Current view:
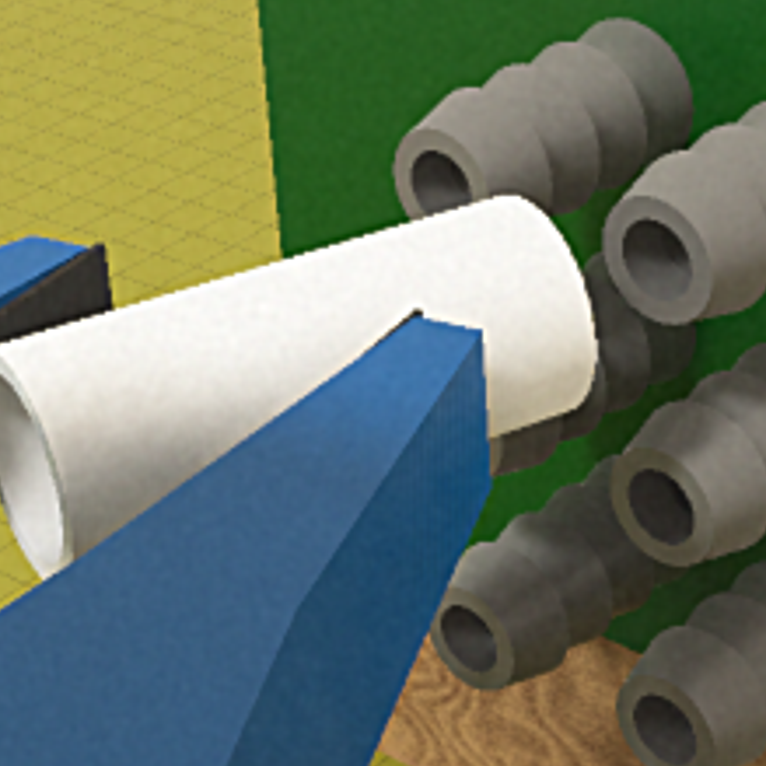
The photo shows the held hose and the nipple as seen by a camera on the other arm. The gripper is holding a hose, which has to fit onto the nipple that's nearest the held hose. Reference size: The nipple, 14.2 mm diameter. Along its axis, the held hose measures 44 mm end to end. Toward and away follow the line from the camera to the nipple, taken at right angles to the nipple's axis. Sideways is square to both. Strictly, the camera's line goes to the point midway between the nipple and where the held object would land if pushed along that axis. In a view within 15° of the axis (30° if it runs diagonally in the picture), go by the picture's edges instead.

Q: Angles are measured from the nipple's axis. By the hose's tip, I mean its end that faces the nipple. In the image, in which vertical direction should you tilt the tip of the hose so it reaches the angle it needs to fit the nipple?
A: Up

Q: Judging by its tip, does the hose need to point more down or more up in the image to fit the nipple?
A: up

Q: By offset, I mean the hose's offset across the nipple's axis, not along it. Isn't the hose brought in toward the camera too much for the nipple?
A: No

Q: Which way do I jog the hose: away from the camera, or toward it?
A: toward

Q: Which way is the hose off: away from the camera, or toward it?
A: away

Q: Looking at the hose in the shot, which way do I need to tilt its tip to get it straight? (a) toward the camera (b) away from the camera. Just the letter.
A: b
